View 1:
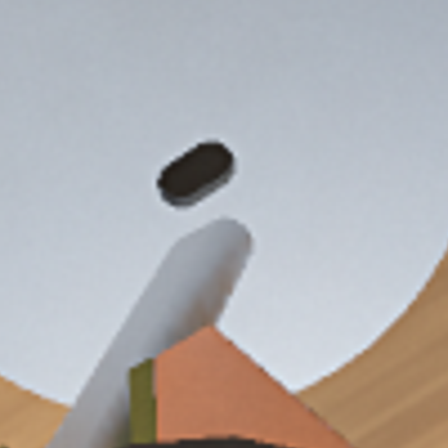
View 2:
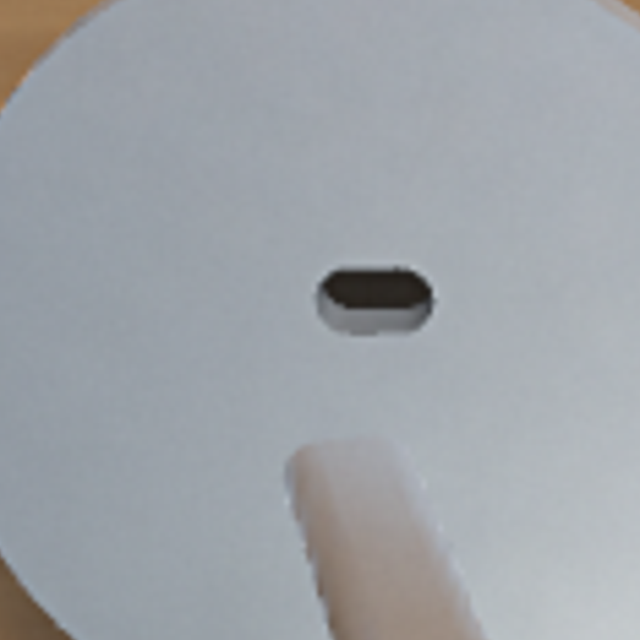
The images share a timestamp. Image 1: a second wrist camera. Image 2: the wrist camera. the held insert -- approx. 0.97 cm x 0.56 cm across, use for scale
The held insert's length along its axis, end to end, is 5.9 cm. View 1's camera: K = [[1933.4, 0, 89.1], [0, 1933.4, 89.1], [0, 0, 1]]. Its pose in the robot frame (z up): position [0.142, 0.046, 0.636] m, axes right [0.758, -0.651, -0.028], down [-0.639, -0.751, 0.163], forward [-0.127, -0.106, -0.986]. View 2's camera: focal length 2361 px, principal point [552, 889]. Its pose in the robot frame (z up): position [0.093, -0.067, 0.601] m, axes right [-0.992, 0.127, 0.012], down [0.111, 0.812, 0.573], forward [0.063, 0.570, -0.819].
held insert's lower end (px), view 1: [209, 253]
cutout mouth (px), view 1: [196, 174]
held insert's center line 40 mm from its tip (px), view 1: [125, 405]
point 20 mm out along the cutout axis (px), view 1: [201, 211]
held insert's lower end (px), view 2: [349, 473]
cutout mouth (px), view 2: [374, 301]
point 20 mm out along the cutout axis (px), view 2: [362, 394]
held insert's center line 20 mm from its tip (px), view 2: [398, 610]
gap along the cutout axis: 0.0363 m
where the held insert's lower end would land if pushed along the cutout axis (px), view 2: [373, 293]
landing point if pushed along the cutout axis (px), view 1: [199, 179]
